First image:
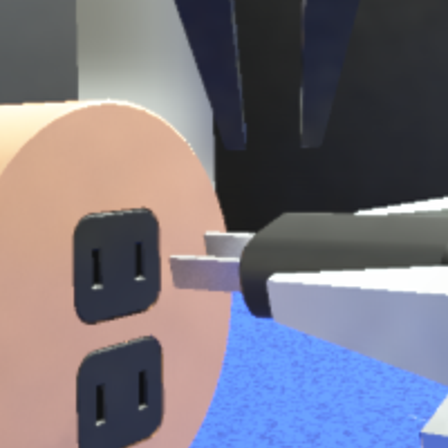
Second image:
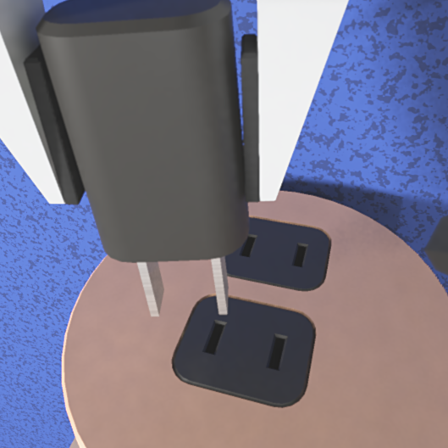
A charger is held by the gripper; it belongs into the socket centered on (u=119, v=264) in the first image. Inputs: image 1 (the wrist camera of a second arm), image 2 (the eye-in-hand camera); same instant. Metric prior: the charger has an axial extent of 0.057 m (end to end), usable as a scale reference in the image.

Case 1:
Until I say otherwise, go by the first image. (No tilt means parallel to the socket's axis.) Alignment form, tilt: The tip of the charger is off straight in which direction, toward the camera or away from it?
The tip is off straight by 3° toward the camera.
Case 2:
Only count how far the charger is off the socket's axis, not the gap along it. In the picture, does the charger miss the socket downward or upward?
It misses upward in the picture.
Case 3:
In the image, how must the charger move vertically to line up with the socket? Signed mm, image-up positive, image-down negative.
-1.8 mm
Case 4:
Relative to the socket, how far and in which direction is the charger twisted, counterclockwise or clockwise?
It's twisted 15° counterclockwise.
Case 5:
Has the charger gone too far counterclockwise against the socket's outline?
Yes
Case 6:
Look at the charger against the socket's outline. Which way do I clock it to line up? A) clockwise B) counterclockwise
A
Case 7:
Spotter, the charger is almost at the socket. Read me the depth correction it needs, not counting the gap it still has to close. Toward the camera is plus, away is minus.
+10.3 mm
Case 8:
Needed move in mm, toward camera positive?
10.3 mm
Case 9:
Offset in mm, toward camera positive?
-10.3 mm
